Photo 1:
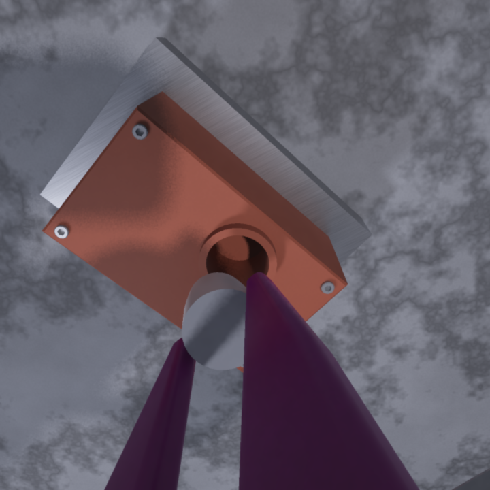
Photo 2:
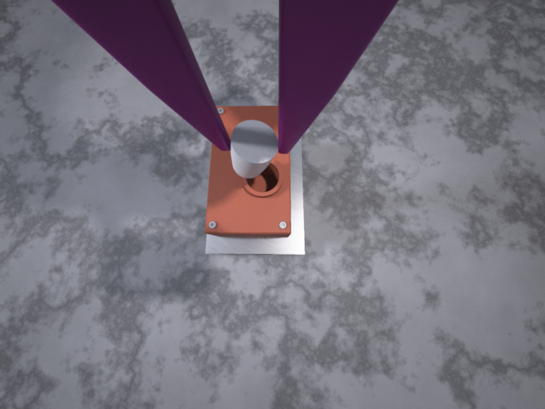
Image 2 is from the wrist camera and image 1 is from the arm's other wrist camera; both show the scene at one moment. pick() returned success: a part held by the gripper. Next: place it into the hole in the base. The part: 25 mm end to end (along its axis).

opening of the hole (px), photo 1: (237, 264)
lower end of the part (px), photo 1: (217, 300)
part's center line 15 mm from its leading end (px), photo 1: (221, 316)
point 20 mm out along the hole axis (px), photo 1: (235, 293)
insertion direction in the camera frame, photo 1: [0.00, -0.41, 0.91]
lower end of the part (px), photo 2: (248, 163)
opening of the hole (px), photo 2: (262, 176)
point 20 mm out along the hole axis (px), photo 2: (260, 164)
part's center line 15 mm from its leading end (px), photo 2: (252, 151)
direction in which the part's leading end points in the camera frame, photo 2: [-0.25, 0.24, 0.94]
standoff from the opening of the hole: 16.5 mm
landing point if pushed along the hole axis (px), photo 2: (251, 173)
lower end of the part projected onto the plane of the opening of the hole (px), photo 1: (220, 275)

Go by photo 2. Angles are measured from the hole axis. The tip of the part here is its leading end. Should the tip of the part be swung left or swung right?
It should be swung right.

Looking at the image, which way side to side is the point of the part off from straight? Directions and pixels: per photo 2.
Left

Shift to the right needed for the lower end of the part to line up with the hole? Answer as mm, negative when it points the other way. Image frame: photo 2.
6.7

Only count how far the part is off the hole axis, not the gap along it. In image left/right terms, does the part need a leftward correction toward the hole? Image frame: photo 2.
No

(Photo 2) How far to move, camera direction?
3.7 mm toward the camera.

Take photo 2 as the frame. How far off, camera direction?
3.7 mm too far from the camera.

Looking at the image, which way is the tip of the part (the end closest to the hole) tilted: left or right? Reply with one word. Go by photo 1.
left

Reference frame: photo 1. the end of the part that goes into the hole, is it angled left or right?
left
